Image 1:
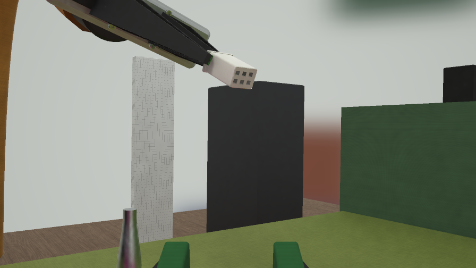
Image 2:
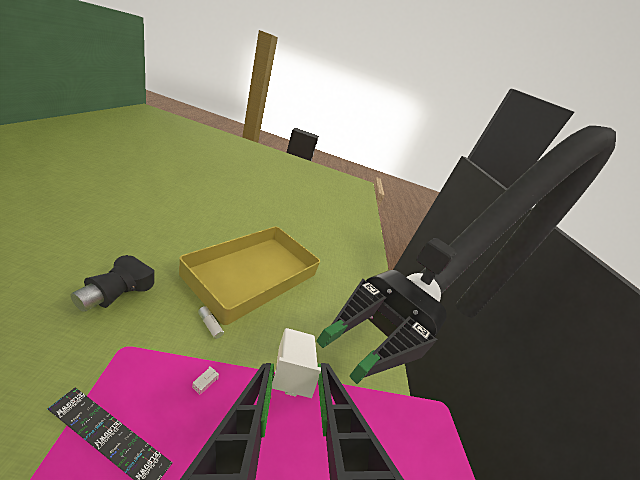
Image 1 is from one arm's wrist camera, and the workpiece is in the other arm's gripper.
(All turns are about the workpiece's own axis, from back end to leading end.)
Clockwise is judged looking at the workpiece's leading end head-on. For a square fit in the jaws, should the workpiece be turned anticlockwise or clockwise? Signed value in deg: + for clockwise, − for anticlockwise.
+16

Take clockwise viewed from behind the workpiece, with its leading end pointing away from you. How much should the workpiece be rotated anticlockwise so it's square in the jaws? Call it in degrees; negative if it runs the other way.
+16
